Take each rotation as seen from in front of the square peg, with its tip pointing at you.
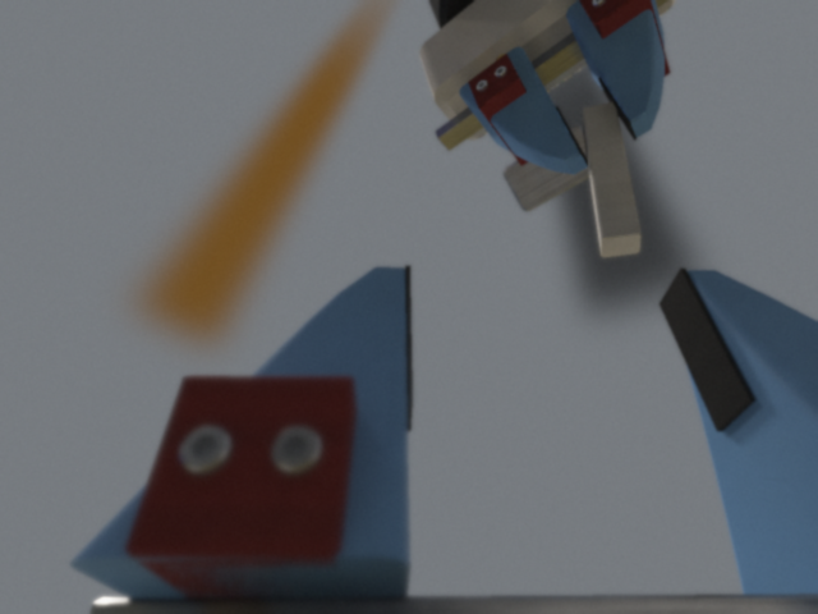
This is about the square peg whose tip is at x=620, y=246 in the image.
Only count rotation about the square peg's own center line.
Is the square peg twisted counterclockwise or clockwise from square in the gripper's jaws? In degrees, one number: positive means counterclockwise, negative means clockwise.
-17
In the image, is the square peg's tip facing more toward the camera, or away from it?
Toward
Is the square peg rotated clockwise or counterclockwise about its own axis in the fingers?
Clockwise
